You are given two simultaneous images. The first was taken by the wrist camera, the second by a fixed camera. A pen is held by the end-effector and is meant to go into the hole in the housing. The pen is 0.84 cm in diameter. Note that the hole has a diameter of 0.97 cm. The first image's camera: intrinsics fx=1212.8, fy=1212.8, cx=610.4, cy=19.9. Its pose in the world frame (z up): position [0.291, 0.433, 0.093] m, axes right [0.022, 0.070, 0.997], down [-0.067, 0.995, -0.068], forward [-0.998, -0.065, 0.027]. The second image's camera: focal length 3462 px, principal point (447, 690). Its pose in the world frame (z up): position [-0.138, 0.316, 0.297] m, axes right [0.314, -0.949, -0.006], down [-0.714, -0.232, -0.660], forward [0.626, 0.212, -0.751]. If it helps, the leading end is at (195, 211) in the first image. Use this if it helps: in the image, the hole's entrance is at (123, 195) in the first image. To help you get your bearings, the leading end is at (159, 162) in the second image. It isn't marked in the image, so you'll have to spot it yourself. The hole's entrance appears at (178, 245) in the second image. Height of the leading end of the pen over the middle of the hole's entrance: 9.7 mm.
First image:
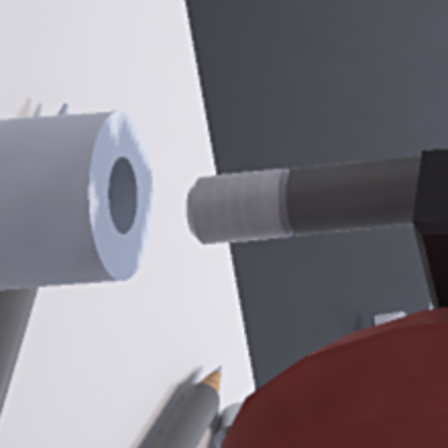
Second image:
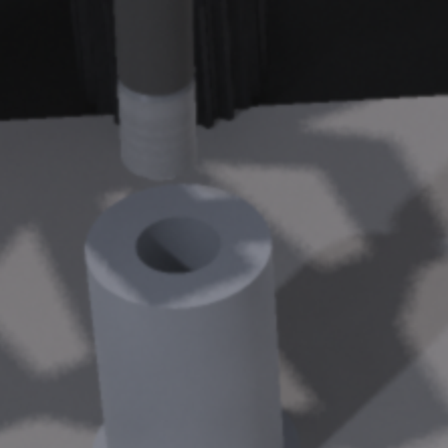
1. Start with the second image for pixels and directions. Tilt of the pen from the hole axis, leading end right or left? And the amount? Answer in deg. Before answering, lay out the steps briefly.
Leading end at (159, 162)
20 mm back along its center line: (153, 16)
If it were straight, that would be at (146, 18)
The difference has a component of 7.2 px right
At about 9.28 px/mm, that's 7.2 / 9.28 = 0.8 mm
Its back end leans asin(0.8 / 20) = 2° that way, so its leading end points left
So: 2 degrees left
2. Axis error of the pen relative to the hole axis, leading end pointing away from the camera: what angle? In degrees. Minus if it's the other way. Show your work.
Leading end at (159, 162)
20 mm back along its center line: (153, 16)
If it were straight, that would be at (146, 18)
The difference has a component of 1.9 px away from the camera
At about 5.74 px/mm, that's 1.9 / 5.74 = 0.3 mm
Its back end leans asin(0.3 / 20) = 1° that way, so its leading end points towards the camera
So: -1
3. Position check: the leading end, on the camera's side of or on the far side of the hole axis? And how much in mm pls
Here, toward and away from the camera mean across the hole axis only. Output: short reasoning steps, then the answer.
The second image: leading end at (159, 162), hole at (178, 245)
The first image: leading end at (195, 211), hole at (123, 195)
Let g be the gap along the axis, d the offset away from the second image's camera, and s the offset to the right in the second image
s ≈ -1.3 mm
In the second image it looks 9.4 mm out along the axis: 0.75 g + 0.66 d = 9.4
In the first image it looks 8.3 mm out along the axis: 0.94 g - 0.31 d - 0.16 s = 8.3
Solving: g = 9.7 mm, d = 3.2 mm
So: 3.2 mm to the far side
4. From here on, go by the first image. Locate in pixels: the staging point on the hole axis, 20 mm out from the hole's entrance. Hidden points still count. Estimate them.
(282, 183)
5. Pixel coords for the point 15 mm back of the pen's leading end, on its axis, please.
(315, 199)
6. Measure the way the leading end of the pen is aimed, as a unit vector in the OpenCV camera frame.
[-1.00, 0.10, 0.00]
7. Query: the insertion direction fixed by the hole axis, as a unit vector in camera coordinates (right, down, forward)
[-1.00, 0.07, -0.03]
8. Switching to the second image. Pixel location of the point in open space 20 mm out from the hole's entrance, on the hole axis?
(166, 106)
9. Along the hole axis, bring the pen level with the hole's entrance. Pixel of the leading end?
(165, 227)
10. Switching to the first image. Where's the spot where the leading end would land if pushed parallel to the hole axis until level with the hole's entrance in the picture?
(117, 217)
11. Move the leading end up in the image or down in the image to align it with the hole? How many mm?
2.7 mm up
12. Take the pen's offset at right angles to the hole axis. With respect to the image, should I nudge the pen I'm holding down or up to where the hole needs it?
up
